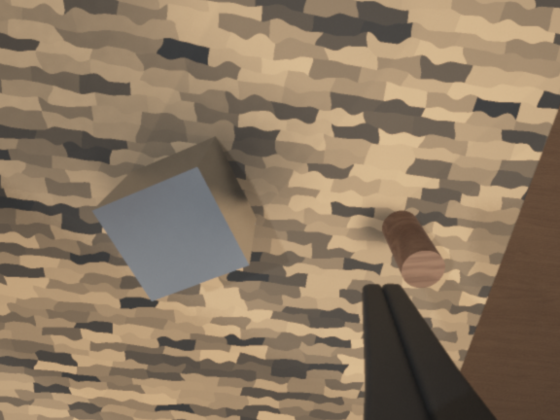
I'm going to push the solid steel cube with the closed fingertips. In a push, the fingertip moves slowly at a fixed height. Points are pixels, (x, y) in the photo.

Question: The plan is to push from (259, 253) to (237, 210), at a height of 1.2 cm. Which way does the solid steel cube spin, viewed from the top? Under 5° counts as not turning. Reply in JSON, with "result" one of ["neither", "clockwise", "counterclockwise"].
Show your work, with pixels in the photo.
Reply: In the photo, it goes mostly up.
The center of mass is at (185, 215). Projected to the push's height, it's at (191, 203).
The push's line passes right of the center of mass.
Pushing up, right of the center of mass, turns it counterclockwise.
Answer: {"result": "counterclockwise"}
